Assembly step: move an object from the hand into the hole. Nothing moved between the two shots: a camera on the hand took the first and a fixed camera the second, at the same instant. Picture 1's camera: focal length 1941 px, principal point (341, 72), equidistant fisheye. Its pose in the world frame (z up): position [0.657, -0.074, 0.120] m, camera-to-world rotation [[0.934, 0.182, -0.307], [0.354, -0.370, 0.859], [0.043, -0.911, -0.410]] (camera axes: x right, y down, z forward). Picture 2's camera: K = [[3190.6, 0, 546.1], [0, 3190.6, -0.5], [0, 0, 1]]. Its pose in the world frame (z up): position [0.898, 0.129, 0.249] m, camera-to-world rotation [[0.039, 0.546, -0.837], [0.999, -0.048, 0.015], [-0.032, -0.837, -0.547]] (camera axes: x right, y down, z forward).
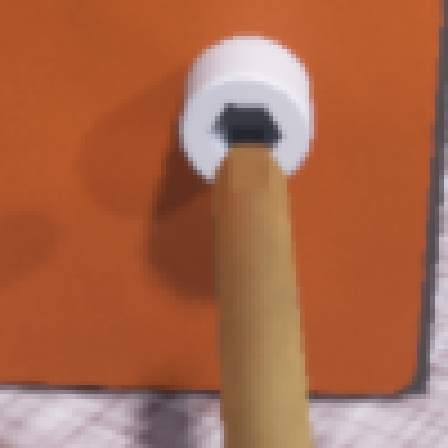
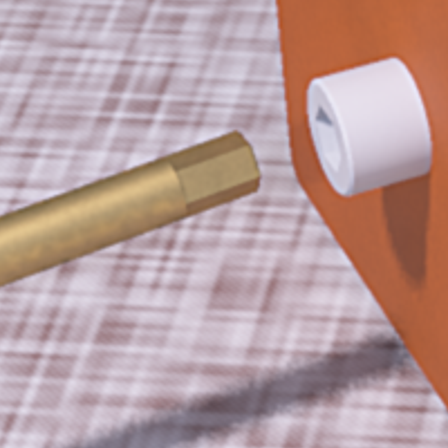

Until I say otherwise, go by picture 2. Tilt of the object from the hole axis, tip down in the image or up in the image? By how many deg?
4.3 degrees up

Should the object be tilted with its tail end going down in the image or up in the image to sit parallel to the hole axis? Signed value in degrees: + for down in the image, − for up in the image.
-4.3

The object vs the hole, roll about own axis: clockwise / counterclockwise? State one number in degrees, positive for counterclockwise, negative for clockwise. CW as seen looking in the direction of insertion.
2.8

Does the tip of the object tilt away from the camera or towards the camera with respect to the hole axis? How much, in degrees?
0.8 degrees away

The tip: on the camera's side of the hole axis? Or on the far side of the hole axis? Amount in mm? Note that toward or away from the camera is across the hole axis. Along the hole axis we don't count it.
0.8 mm to the camera's side

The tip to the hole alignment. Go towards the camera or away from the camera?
Away
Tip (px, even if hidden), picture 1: (248, 171)
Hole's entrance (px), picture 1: (245, 134)
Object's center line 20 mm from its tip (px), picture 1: (255, 273)
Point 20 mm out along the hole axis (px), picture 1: (240, 219)
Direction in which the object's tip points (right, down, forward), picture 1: [-0.07, -0.46, 0.88]
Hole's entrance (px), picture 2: (328, 138)
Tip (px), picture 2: (250, 159)
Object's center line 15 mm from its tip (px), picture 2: (134, 202)
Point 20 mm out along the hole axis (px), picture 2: (172, 182)
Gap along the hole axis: 10.2 mm
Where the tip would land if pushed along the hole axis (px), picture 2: (329, 137)
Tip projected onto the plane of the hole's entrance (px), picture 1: (250, 130)
